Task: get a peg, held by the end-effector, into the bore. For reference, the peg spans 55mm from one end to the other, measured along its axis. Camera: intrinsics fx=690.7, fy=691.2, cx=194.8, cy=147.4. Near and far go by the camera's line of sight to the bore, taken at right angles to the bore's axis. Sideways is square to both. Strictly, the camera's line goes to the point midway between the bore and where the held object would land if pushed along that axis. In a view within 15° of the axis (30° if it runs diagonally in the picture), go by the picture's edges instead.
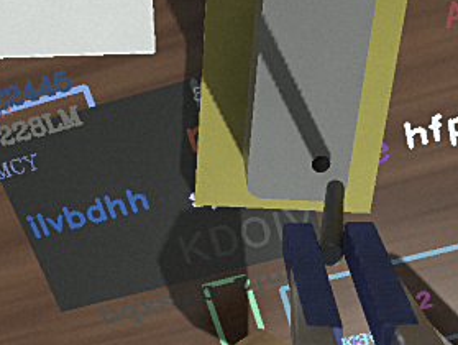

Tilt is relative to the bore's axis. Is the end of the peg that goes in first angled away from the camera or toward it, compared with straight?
away
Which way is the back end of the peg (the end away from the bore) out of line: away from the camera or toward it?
Toward it
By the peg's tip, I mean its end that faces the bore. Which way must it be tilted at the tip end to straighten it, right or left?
left
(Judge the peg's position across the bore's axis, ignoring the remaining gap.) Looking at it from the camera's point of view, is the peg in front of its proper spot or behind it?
behind
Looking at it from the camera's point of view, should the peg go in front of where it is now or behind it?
front
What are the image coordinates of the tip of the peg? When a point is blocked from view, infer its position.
(335, 188)
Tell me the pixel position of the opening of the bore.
(320, 164)
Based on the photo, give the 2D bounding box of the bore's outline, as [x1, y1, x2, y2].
[311, 155, 330, 172]
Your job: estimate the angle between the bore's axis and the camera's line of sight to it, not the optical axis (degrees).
27
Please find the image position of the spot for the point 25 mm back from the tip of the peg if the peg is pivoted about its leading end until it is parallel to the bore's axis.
(353, 234)
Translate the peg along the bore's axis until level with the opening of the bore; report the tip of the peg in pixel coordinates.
(333, 182)
